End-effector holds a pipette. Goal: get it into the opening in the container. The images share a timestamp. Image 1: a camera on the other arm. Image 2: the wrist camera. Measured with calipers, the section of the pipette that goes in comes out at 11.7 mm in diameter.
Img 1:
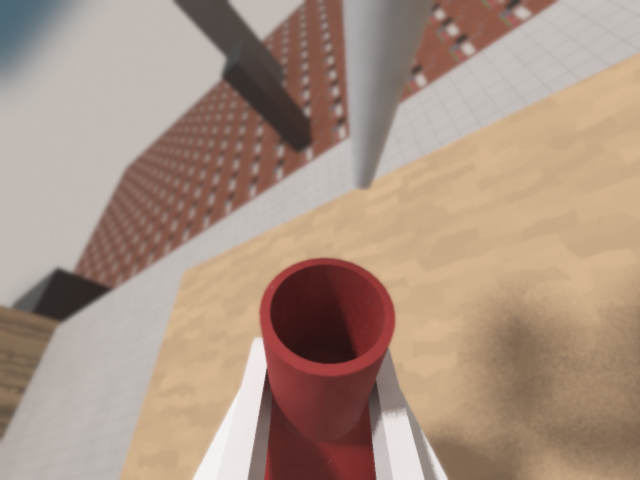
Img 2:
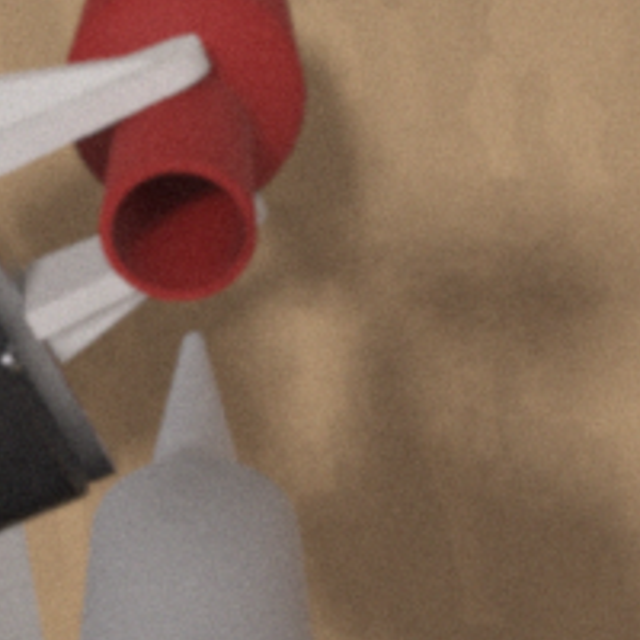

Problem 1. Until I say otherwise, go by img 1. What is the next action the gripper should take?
It's lined up and straight, so guide it straight in.
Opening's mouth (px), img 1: [327, 308]
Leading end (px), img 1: [361, 184]
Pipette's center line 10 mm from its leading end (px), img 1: [373, 99]
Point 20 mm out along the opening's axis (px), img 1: [337, 218]
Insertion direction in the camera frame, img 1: [-0.04, 0.71, 0.70]
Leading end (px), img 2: [193, 340]
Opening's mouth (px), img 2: [178, 233]
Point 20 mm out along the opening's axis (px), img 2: [175, 308]
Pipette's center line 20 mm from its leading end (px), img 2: [194, 440]
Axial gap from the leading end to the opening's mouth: 24 mm
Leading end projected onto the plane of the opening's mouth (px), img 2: [195, 245]
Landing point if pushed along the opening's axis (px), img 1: [343, 300]
